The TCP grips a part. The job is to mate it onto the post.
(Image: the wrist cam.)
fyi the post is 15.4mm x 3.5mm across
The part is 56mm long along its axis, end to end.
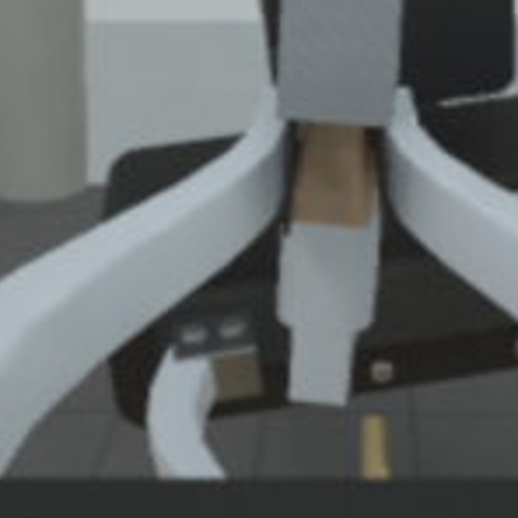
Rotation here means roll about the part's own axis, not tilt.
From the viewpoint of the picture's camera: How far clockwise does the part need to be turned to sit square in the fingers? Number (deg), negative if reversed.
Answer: -4.7
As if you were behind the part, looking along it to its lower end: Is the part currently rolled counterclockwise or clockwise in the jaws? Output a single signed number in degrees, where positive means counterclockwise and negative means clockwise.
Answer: -4.7
